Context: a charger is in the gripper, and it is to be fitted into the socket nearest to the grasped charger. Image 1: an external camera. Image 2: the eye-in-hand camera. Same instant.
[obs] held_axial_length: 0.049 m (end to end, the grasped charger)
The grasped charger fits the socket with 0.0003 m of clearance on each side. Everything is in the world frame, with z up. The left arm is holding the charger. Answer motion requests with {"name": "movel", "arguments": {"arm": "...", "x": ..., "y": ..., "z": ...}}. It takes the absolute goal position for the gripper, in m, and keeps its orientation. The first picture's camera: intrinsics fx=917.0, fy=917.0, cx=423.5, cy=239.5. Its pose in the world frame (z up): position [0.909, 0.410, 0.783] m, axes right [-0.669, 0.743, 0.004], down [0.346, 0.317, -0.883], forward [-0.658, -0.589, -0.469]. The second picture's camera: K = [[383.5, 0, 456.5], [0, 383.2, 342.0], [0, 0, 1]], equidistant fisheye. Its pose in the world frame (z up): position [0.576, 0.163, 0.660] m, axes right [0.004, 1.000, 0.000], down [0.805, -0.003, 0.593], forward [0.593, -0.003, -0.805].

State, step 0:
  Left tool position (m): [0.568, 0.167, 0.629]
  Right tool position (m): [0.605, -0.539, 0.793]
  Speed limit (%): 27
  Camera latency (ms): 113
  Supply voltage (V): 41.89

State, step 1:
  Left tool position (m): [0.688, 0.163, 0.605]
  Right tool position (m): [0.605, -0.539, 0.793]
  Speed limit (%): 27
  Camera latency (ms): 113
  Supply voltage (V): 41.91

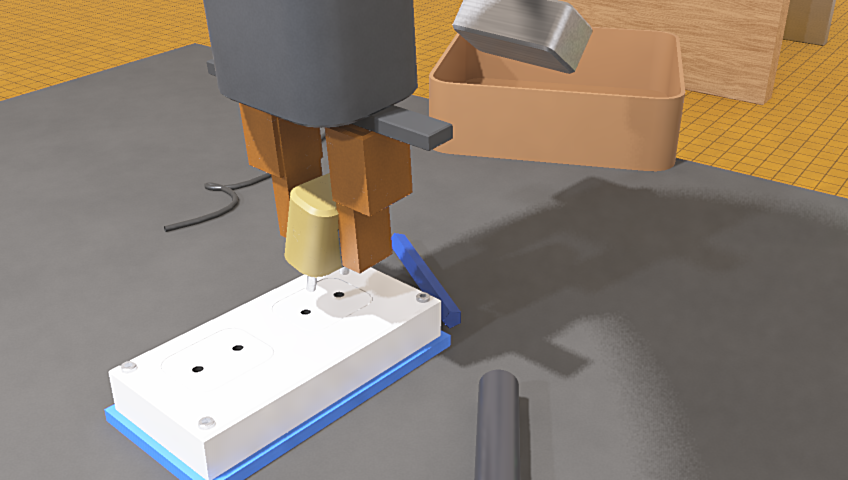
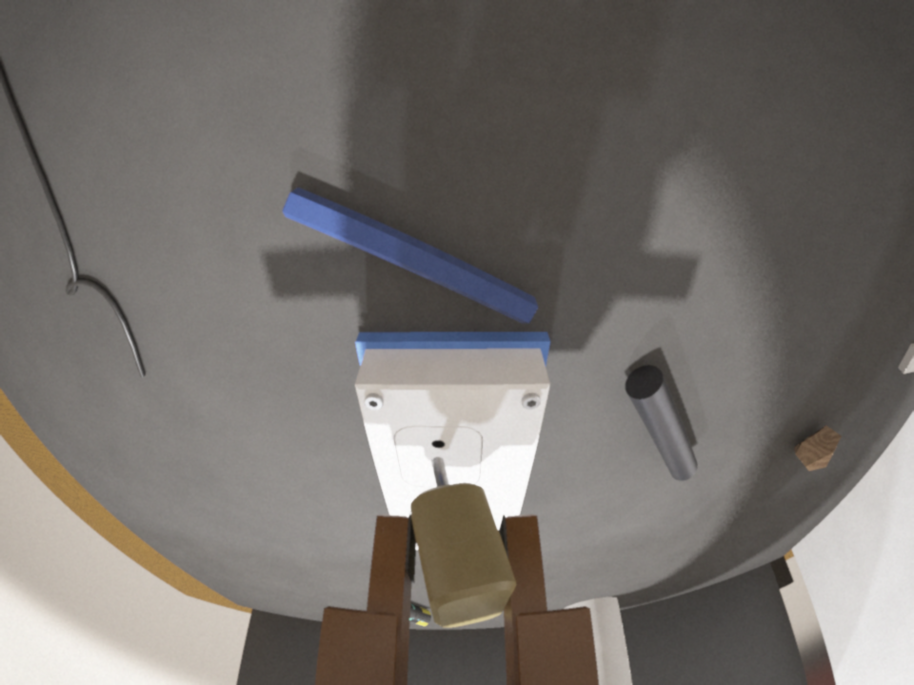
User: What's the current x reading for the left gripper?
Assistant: 0.688
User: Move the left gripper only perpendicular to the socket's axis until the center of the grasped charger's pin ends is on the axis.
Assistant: {"name": "movel", "arguments": {"arm": "left", "x": 0.692, "y": 0.163, "z": 0.605}}
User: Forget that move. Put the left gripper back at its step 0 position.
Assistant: {"name": "movel", "arguments": {"arm": "left", "x": 0.568, "y": 0.167, "z": 0.629}}
